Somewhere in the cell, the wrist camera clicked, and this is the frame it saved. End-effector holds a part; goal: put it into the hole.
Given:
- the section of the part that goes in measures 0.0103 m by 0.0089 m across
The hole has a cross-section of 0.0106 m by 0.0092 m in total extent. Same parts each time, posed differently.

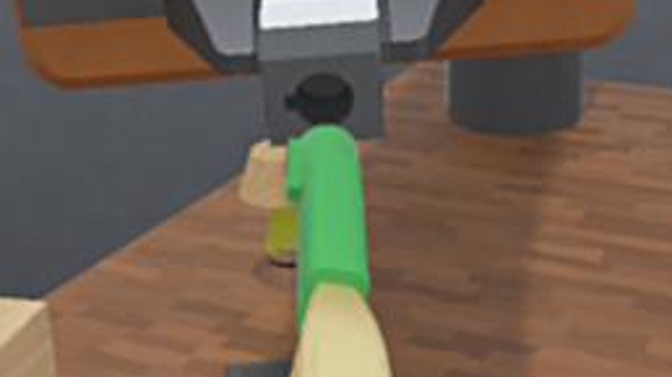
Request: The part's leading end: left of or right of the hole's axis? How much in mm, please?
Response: right, 0.2 mm

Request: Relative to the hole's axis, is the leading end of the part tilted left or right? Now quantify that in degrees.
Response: left, 0.2°

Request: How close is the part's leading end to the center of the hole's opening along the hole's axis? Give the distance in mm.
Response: 10.8 mm

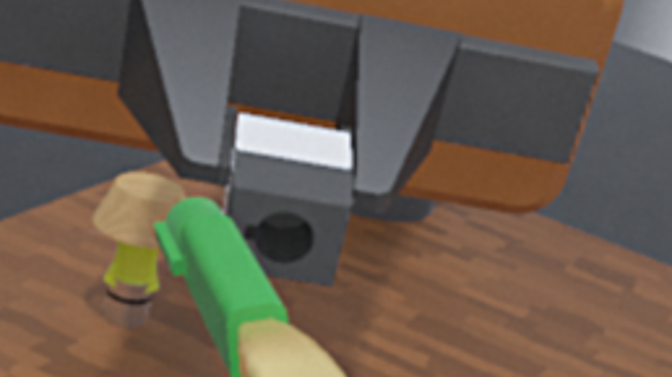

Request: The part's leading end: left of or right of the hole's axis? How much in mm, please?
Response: left, 13.6 mm

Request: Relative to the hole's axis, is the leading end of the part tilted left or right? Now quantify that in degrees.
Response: left, 15.4°

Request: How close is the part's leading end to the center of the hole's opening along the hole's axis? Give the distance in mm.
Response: 3.5 mm

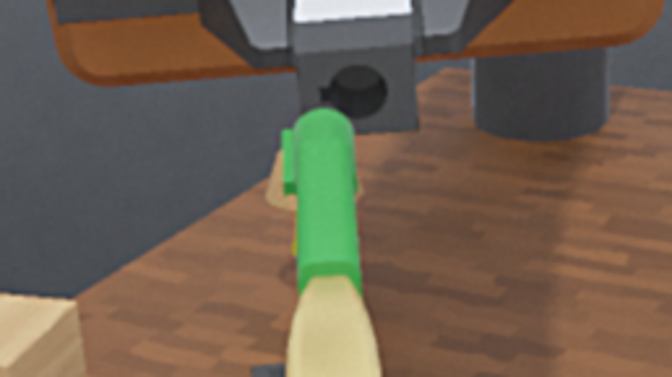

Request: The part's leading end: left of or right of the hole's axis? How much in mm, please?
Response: left, 5.3 mm

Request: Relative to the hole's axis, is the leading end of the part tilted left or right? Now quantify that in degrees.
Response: left, 1.5°

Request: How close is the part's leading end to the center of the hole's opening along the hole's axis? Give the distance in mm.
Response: 13.4 mm
